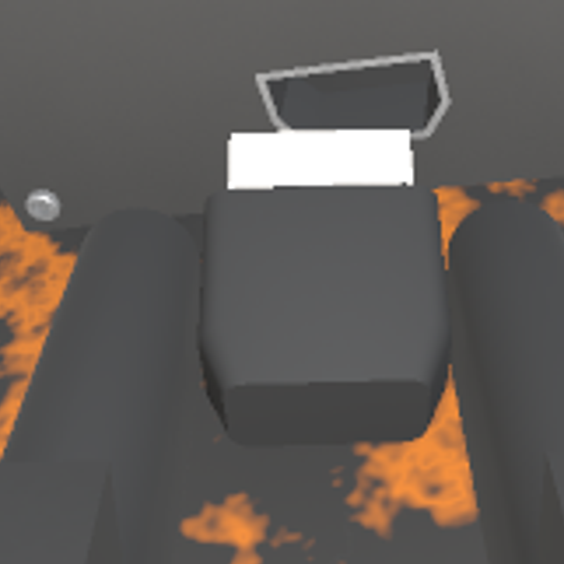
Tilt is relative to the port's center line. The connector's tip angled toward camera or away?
toward
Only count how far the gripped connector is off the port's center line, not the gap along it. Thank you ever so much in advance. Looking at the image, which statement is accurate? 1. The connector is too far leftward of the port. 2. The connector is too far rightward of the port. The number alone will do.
1
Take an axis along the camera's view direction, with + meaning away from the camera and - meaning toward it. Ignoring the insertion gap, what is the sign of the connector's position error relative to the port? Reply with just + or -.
+
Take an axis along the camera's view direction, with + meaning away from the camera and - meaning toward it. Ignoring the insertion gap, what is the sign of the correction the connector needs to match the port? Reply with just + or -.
-
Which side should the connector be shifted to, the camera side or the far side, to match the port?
The camera side, 1.4 mm.
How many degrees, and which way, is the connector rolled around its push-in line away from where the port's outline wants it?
13.8° clockwise.
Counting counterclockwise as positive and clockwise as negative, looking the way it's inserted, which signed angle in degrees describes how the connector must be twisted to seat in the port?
13.8°
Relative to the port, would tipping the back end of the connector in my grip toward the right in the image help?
No
